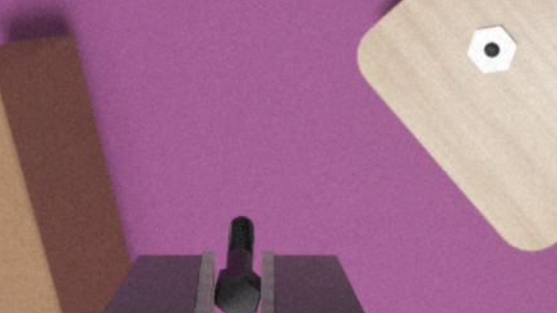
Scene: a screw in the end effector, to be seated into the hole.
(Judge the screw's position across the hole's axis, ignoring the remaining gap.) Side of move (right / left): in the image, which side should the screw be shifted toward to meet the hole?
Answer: Right
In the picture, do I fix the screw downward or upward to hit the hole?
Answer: Fix it downward in the picture.
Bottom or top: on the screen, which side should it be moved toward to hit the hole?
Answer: bottom
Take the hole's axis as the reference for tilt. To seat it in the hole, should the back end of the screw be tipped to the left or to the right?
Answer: left
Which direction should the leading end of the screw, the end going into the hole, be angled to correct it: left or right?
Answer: right
